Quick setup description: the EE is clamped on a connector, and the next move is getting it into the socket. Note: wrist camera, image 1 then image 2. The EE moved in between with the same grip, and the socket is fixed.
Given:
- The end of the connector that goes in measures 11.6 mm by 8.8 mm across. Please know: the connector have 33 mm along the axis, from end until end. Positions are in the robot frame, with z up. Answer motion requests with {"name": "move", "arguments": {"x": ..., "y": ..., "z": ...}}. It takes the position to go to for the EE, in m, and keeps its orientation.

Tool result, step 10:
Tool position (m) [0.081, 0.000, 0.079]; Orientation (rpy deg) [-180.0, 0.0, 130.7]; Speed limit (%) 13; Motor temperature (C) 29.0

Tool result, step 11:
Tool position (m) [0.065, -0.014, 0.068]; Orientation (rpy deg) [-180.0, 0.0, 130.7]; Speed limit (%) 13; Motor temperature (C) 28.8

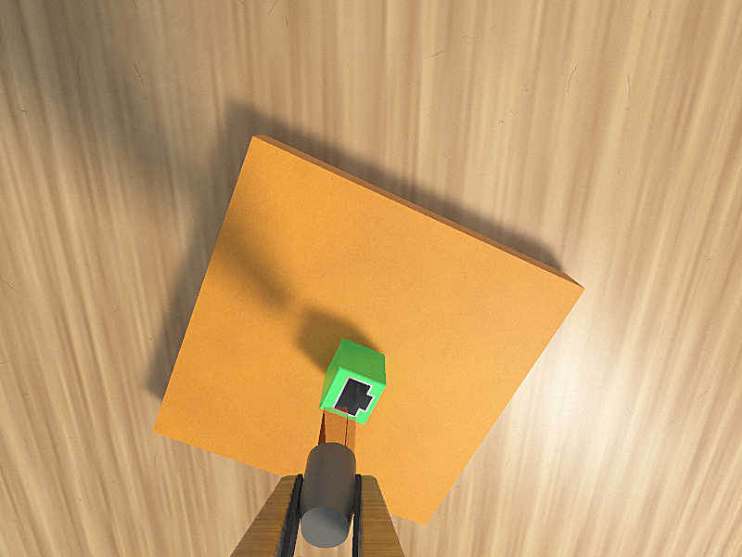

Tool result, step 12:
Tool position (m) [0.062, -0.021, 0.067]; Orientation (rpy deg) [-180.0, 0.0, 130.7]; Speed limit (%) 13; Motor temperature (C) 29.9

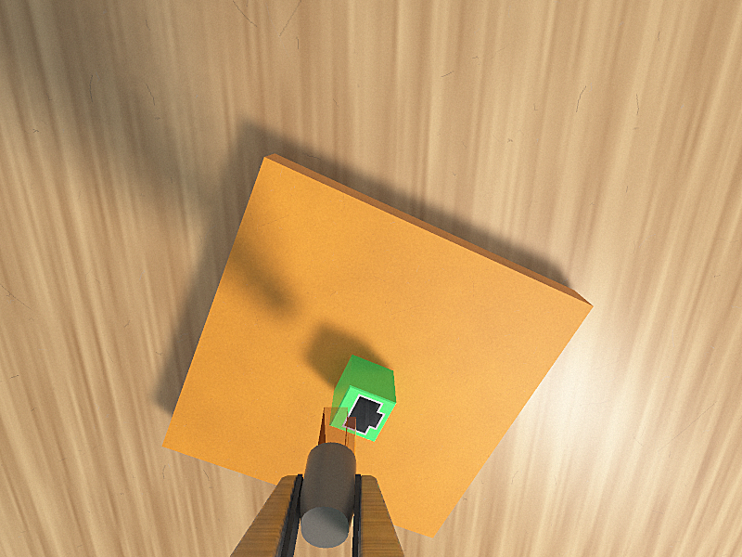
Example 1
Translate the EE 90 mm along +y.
{"name": "move", "arguments": {"x": 0.062, "y": 0.069, "z": 0.067}}
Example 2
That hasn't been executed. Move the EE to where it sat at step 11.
{"name": "move", "arguments": {"x": 0.065, "y": -0.014, "z": 0.068}}
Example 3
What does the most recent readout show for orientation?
[-180.0, 0.0, 130.7]
